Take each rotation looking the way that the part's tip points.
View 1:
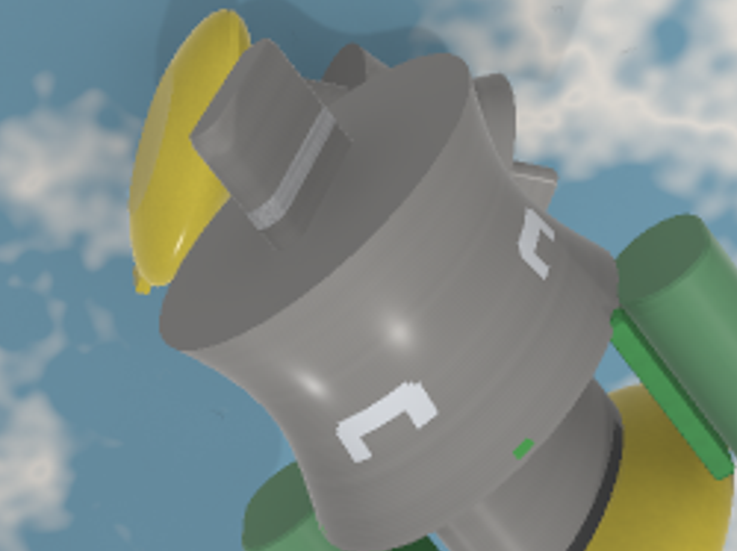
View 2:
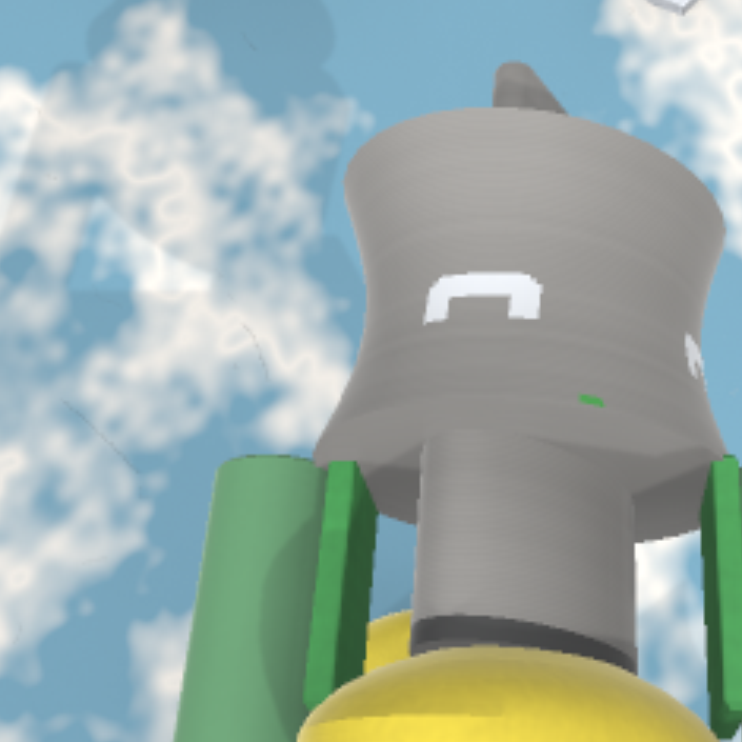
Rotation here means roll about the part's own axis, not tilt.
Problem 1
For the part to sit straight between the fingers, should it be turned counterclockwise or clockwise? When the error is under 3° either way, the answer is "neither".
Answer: Clockwise
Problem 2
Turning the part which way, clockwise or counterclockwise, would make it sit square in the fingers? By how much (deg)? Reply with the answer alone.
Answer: Clockwise, 21°
